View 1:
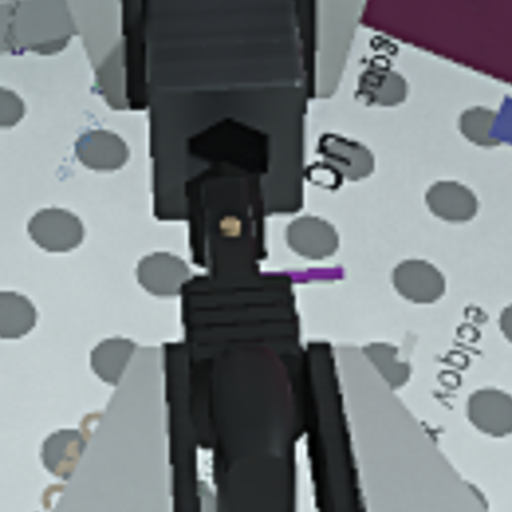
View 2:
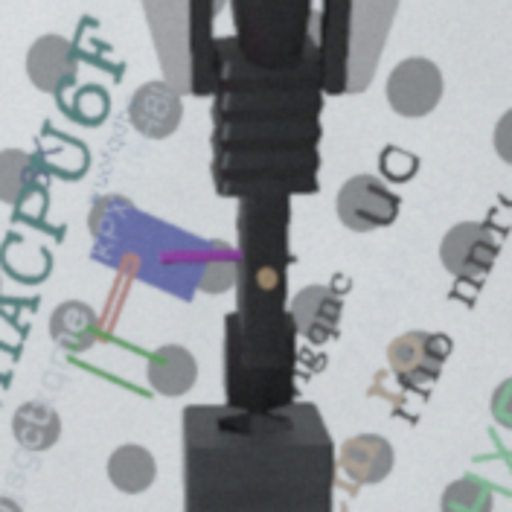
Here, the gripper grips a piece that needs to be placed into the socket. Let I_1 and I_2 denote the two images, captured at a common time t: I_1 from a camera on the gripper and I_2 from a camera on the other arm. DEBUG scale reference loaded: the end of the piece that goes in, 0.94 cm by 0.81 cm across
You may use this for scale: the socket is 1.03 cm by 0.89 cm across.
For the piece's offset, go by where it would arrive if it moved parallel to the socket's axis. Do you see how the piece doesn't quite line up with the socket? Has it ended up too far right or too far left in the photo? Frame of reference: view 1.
It's ended up too far left.
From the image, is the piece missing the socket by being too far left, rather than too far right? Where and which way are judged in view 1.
Yes
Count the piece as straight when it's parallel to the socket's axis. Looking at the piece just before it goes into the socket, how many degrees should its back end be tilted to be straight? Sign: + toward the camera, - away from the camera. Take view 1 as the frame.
-11°
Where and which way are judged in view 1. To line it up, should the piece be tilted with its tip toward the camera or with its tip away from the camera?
Tilt it 11° with its tip toward the camera.
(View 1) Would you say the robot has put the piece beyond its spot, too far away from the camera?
Yes
